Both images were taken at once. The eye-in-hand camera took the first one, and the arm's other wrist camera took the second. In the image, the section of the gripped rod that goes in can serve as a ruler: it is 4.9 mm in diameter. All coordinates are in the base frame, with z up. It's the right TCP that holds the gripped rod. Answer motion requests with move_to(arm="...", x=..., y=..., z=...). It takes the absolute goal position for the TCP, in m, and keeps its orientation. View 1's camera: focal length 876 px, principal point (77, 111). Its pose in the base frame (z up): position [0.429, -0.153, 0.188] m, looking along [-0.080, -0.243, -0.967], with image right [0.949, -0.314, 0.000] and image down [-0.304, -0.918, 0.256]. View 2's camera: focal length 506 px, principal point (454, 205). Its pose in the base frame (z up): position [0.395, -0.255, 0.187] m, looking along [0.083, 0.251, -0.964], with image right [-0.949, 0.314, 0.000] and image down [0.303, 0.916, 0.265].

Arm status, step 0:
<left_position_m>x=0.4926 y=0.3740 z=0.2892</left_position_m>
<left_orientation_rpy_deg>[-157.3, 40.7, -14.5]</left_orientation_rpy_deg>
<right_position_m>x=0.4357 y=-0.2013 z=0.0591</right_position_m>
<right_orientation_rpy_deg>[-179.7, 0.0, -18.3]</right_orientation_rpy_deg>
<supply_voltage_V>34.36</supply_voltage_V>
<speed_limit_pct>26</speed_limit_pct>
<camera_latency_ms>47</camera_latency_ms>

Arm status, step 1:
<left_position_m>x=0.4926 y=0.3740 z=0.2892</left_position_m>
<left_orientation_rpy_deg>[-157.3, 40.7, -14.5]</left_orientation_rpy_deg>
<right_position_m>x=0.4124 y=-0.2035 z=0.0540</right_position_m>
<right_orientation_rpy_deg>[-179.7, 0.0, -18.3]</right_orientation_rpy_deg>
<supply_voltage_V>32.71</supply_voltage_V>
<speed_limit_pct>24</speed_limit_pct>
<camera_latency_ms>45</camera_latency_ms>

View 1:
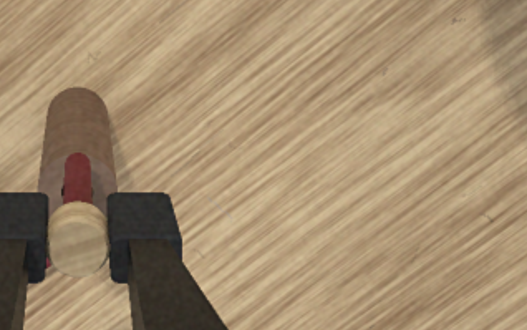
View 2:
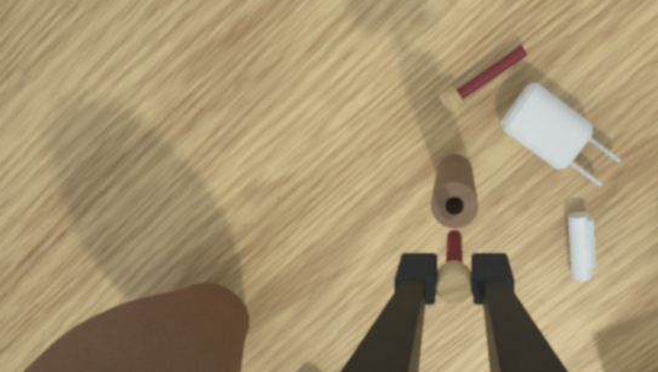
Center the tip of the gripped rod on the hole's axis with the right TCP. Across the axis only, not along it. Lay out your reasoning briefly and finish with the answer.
Now at x=0.4124 y=-0.2035 z=0.0540
Move by x=-0.0027 y=-0.0080 z=0.0000
x: 0.4124 - 0.0027 = 0.4097
y: -0.2035 - 0.0080 = -0.2115
z: 0.0540 + 0.0000 = 0.0540
Final answer: move_to(arm="right", x=0.4097, y=-0.2115, z=0.0540)
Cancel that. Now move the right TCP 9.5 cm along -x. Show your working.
Now at x=0.4124 y=-0.2035 z=0.0540
Move by x=-0.0950 y=0.0000 z=0.0000
x: 0.4124 - 0.0950 = 0.3174
y: -0.2035 + 0.0000 = -0.2035
z: 0.0540 + 0.0000 = 0.0540
Final answer: move_to(arm="right", x=0.3174, y=-0.2035, z=0.0540)
